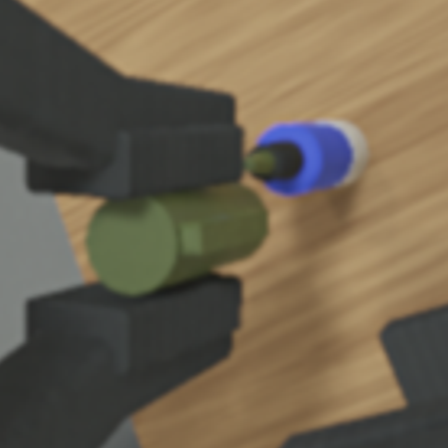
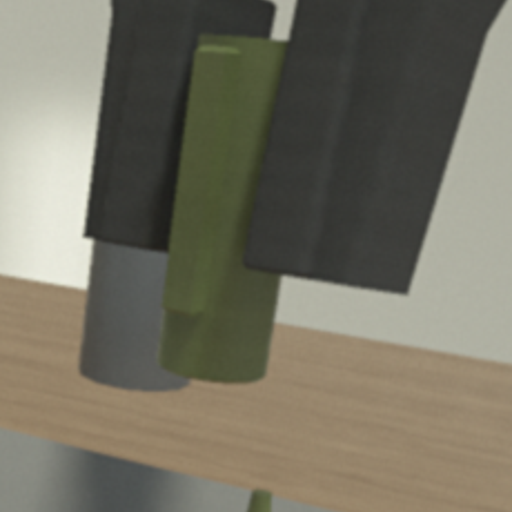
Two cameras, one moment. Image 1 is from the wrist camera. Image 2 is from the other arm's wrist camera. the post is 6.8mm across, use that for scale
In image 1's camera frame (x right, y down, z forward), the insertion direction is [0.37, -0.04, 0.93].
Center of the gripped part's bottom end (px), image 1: (231, 221)
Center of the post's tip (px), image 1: (248, 164)
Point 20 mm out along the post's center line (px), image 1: (196, 171)
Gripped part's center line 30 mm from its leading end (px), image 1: (141, 240)
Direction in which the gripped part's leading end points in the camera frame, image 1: [0.35, -0.02, 0.94]
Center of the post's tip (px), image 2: (262, 492)
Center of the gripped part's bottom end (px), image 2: (210, 369)
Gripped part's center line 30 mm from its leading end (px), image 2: (254, 71)
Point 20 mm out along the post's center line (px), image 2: (291, 300)
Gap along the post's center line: 0.011 m
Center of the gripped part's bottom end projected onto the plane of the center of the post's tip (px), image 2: (196, 474)
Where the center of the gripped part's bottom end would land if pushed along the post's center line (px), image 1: (258, 214)
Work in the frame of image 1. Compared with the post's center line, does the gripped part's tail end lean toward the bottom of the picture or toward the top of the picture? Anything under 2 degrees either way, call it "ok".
ok
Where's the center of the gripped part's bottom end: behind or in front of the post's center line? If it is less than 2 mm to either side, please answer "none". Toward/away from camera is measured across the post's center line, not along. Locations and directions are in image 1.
none
